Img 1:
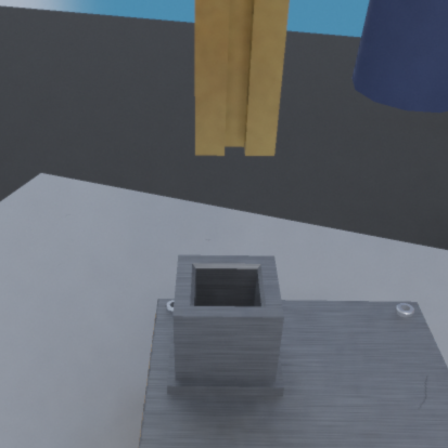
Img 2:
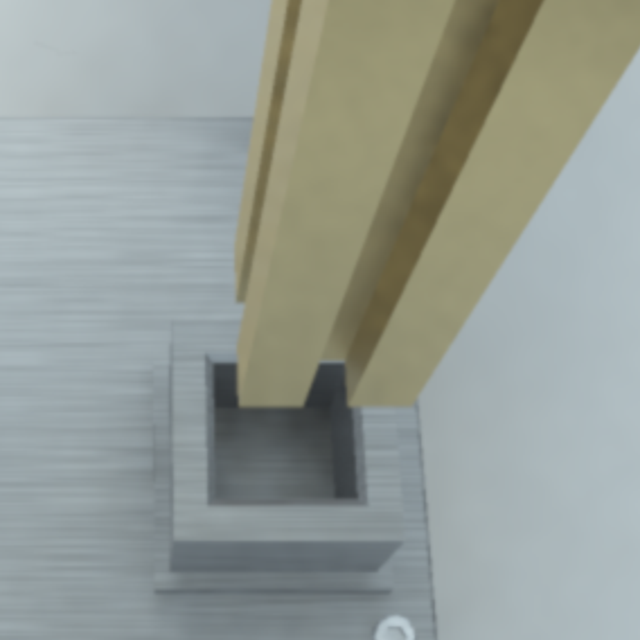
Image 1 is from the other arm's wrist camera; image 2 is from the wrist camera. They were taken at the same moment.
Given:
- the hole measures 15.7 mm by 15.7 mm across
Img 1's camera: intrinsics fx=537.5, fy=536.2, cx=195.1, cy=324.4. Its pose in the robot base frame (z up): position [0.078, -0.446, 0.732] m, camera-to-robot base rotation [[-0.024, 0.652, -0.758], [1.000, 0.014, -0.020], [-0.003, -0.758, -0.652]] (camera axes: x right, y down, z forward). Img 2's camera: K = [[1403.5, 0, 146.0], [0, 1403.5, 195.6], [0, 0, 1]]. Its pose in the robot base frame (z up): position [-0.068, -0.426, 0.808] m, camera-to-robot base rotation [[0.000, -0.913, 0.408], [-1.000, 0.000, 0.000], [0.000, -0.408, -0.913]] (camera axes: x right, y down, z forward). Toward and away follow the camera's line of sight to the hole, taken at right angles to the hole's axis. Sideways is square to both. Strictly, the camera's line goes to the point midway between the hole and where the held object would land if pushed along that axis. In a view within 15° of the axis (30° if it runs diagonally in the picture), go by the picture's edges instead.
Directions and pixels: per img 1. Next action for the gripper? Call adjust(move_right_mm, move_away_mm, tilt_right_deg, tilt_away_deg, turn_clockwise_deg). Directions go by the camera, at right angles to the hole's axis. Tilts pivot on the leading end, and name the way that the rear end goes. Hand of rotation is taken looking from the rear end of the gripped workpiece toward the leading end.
adjust(0.0, 0.0, 0, 0, 0)
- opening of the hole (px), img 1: [227, 283]
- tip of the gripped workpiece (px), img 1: [233, 140]
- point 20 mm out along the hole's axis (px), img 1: [230, 210]
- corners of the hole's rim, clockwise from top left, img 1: [195, 265], [257, 265], [261, 304], [194, 303]
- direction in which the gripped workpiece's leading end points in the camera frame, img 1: [0.00, 0.76, 0.65]
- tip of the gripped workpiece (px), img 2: [320, 324]
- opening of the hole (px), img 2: [284, 427]
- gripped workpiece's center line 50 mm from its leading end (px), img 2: [421, 36]
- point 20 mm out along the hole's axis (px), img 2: [302, 375]
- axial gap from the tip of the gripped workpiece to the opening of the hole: 35.6 mm
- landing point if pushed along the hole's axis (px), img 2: [284, 427]
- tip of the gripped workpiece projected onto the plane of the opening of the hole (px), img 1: [227, 283]
